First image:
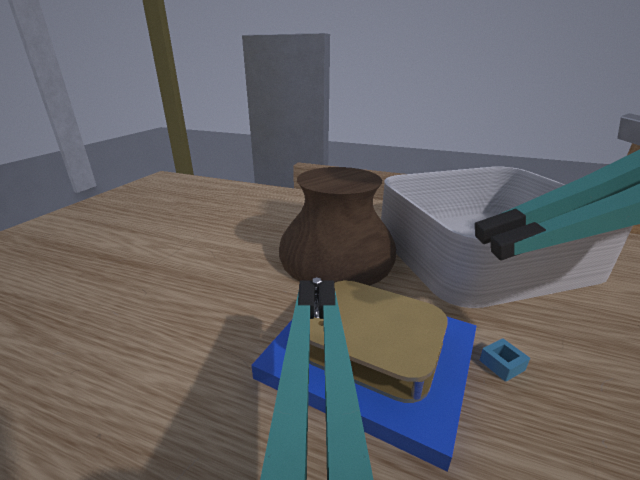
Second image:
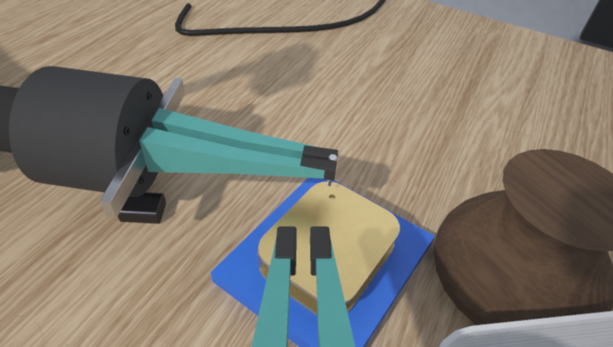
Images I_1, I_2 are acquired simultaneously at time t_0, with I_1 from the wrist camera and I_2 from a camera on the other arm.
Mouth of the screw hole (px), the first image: x=321, y=323
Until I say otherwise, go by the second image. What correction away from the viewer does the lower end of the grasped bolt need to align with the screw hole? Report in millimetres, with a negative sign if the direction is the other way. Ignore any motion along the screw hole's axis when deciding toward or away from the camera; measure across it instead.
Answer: -2.9
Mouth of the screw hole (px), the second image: x=332, y=196
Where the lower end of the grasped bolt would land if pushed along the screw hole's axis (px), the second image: x=327, y=192
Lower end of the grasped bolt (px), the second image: x=329, y=185
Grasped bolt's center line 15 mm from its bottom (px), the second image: x=331, y=168
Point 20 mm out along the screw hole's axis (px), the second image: x=335, y=175
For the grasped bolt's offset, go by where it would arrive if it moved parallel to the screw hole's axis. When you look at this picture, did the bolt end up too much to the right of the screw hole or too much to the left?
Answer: left
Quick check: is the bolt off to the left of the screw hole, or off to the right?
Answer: It's off to the left.
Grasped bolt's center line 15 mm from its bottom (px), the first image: x=316, y=295
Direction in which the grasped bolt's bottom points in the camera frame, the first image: [0.00, 0.88, 0.47]
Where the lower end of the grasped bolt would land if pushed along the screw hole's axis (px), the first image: x=316, y=326
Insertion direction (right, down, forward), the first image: [0.00, 0.88, 0.47]
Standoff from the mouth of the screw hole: 7.7 mm
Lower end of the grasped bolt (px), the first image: x=316, y=316
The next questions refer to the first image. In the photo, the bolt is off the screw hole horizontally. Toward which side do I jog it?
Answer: The right side
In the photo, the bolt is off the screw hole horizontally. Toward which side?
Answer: The left side
